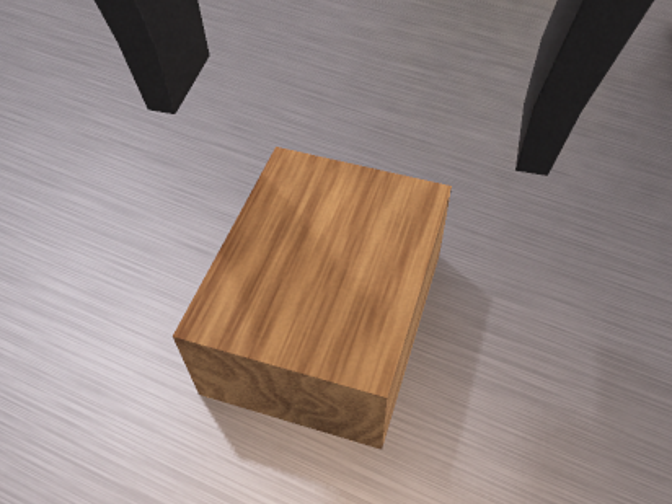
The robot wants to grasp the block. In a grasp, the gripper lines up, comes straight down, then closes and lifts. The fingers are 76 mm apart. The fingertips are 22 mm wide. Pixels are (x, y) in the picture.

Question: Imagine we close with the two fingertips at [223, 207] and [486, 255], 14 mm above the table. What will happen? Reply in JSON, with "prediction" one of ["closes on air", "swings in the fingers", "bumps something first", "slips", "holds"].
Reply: {"prediction": "holds"}
